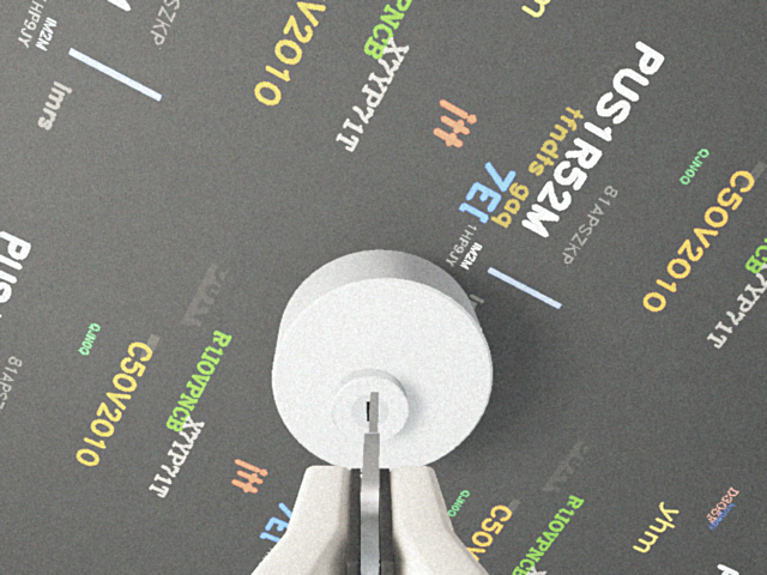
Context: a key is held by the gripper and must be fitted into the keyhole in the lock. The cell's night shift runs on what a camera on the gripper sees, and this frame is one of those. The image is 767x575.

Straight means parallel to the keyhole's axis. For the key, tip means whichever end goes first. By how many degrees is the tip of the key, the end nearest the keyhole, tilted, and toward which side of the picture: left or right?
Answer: 3.3° to the right
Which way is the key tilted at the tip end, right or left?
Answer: Right
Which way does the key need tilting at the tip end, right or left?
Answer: Left
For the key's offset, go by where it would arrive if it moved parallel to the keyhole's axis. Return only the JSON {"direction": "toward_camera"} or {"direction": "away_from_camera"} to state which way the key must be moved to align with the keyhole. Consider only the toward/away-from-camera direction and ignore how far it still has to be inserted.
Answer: {"direction": "away_from_camera"}
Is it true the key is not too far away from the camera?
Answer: Yes
